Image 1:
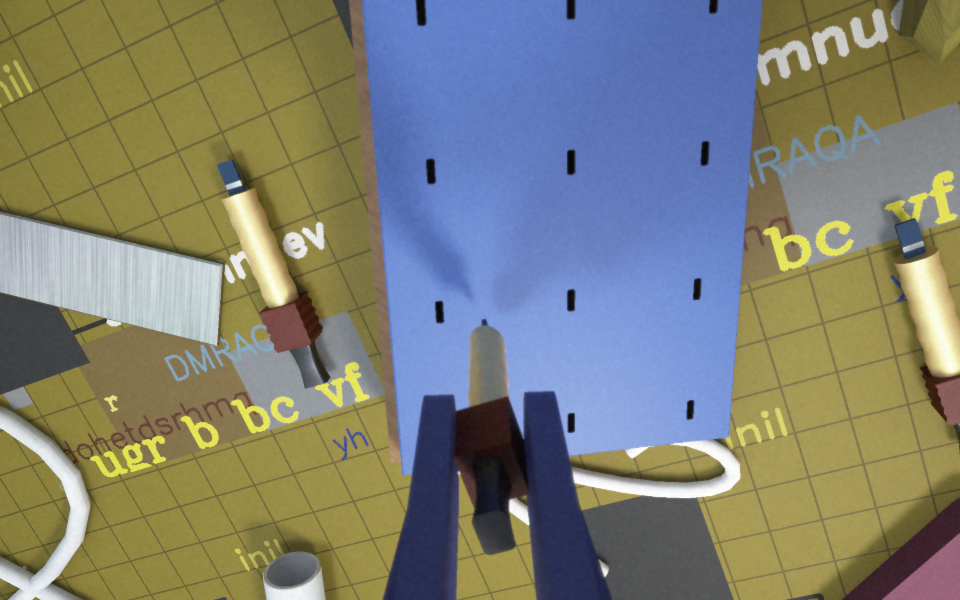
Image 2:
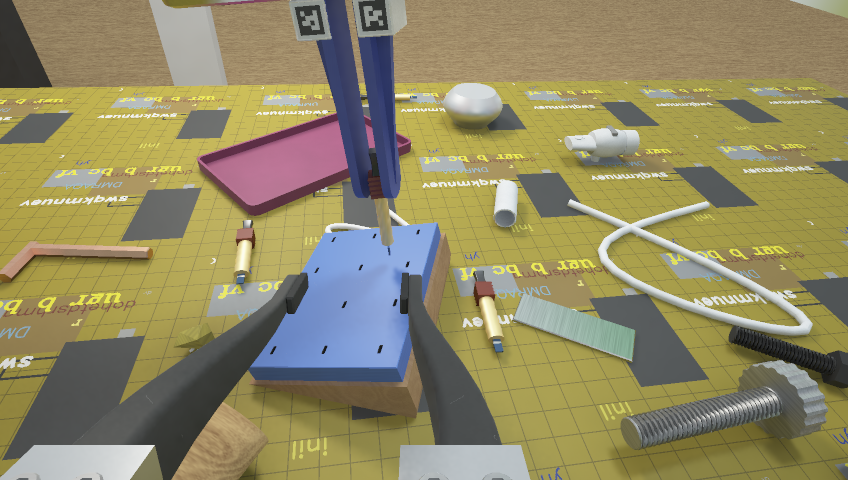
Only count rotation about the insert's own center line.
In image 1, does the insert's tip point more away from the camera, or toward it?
away
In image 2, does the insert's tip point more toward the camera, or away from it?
away
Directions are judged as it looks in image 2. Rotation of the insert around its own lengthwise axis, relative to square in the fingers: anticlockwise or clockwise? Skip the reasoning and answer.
anticlockwise
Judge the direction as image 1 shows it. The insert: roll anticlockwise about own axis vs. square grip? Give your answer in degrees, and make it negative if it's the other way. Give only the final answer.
16
